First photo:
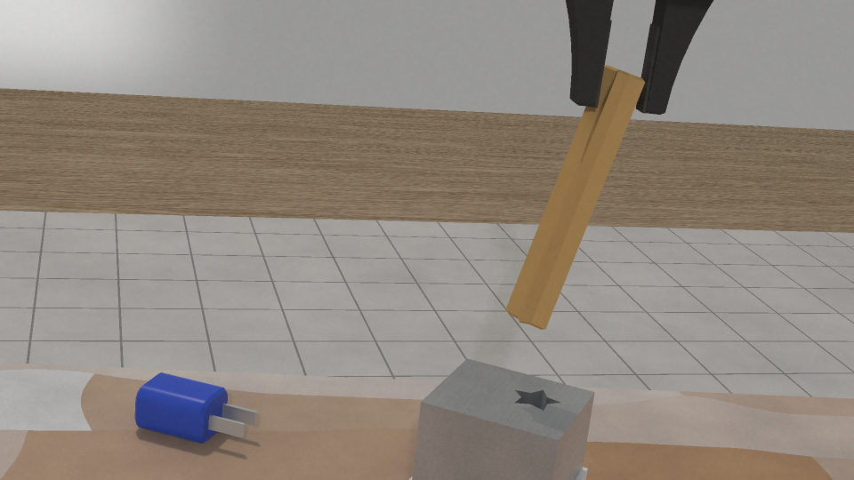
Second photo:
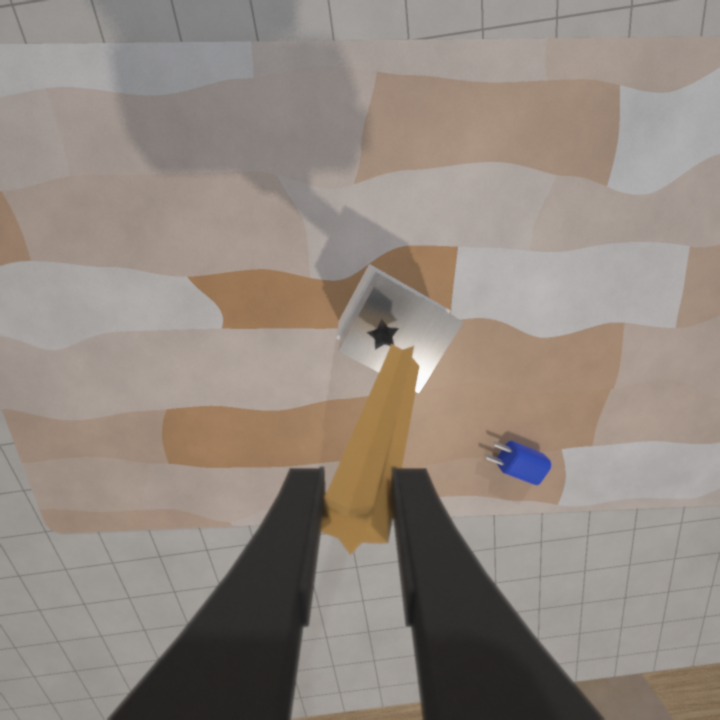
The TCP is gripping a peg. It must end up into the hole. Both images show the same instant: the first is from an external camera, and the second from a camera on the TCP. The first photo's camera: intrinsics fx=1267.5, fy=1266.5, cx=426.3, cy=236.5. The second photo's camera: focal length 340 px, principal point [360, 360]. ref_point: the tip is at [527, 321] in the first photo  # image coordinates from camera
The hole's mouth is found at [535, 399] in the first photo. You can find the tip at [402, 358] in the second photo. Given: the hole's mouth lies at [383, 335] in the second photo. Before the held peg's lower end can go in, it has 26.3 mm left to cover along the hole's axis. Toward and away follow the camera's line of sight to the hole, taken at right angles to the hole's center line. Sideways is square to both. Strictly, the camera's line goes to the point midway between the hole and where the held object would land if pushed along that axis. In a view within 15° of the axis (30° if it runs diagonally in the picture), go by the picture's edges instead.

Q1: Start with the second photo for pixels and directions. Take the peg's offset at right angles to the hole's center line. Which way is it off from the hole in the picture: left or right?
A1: Right
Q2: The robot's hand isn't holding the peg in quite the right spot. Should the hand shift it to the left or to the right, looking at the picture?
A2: It should shift it to the left.
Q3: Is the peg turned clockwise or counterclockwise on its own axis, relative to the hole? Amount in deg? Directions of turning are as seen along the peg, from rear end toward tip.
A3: 29 deg counterclockwise
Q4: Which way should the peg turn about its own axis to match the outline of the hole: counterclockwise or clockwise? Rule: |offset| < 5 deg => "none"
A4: Clockwise
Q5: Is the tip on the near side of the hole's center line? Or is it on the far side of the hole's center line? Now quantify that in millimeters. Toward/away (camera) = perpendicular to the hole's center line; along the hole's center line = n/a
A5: 5.7 mm to the far side
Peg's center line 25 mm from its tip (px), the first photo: [555, 251]
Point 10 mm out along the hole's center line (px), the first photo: [539, 371]
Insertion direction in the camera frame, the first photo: [-0.10, 0.95, 0.31]
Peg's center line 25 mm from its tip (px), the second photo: [394, 385]
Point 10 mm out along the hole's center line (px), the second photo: [385, 340]
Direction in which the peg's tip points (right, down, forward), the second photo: [0.23, -0.38, 0.89]
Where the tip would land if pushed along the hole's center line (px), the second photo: [394, 342]
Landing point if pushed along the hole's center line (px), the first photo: [517, 393]
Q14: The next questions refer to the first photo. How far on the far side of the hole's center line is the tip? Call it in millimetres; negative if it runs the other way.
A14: 2.3
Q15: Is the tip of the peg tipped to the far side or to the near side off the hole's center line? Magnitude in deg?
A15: 9 deg to the near side
